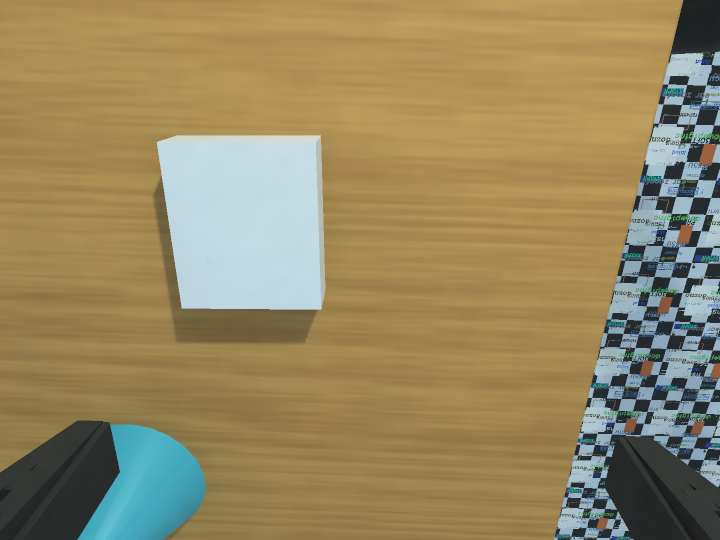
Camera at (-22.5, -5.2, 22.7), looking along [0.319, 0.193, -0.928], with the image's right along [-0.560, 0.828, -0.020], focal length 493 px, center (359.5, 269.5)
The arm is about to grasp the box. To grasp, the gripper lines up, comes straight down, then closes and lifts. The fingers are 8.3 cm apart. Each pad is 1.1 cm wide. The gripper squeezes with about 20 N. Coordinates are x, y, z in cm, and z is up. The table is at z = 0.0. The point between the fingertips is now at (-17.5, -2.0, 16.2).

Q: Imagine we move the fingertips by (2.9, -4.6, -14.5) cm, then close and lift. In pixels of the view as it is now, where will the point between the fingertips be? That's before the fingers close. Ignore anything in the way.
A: (243, 212)

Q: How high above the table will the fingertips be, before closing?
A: 1.7 cm

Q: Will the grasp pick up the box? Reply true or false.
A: true

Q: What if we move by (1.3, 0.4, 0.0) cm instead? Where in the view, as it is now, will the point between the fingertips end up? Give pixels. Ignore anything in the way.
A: (337, 510)

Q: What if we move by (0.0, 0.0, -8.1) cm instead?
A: (365, 272)

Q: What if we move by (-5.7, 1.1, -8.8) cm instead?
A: (503, 139)

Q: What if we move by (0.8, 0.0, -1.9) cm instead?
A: (342, 412)
